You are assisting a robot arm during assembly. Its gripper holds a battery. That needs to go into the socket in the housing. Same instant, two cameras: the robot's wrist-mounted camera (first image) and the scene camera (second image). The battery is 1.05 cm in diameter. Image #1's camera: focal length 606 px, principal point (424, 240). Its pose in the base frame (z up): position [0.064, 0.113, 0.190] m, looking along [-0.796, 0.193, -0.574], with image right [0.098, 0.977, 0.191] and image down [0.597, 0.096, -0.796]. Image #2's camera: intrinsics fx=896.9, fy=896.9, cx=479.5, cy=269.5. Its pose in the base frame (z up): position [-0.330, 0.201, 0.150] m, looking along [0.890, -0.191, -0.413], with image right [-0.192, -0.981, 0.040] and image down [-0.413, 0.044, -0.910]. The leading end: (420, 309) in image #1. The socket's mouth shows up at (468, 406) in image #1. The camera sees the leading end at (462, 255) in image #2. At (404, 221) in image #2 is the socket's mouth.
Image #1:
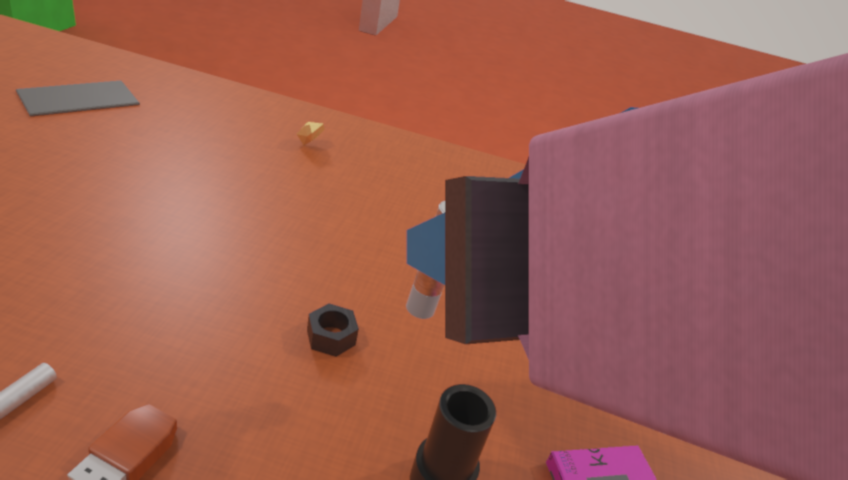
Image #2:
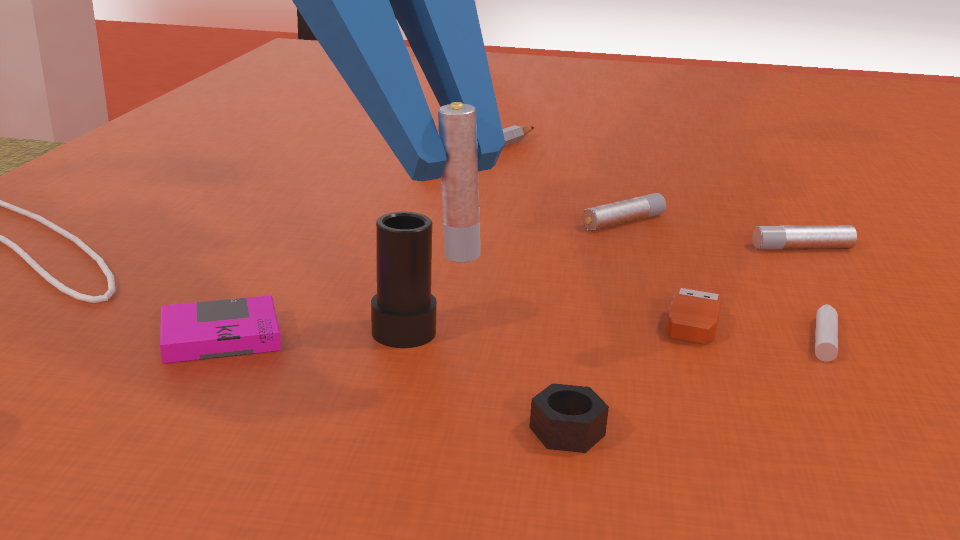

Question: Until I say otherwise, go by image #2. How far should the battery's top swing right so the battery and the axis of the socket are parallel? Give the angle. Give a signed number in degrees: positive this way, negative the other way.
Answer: 4
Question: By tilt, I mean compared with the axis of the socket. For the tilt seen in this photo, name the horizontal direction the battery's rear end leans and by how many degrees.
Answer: Left, 4°
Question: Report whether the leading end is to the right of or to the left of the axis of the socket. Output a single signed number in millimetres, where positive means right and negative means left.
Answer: 18.3
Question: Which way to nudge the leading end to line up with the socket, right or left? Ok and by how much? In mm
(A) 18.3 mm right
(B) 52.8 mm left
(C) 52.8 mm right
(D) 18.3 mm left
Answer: D
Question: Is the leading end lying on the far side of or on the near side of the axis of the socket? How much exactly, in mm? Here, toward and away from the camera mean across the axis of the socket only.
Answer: Near side, 36.5 mm
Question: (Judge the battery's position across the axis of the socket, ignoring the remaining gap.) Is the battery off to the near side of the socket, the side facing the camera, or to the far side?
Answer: near
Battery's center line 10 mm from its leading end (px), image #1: (427, 288)
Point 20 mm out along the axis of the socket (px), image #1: (484, 362)
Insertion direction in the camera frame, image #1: [-0.19, 0.80, 0.57]
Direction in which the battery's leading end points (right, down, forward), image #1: [-0.26, 0.79, 0.56]
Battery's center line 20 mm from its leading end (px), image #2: (460, 191)
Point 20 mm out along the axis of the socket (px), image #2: (404, 163)
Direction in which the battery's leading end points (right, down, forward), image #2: [0.03, 0.90, 0.43]
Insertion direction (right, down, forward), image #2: [-0.04, 0.91, 0.41]
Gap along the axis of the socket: 3.9 mm
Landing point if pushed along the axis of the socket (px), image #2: (462, 267)
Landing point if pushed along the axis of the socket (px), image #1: (418, 317)
